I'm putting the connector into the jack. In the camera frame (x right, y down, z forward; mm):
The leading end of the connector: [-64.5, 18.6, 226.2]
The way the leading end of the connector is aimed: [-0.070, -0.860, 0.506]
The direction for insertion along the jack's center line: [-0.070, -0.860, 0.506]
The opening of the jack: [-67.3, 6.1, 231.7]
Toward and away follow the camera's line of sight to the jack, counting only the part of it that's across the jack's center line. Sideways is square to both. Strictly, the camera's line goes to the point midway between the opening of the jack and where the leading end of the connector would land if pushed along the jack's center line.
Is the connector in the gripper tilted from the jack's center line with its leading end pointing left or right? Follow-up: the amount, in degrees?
0 degrees

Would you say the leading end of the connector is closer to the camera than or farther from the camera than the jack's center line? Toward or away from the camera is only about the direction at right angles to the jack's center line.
Farther

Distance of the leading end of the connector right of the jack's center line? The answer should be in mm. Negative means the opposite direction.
2.2
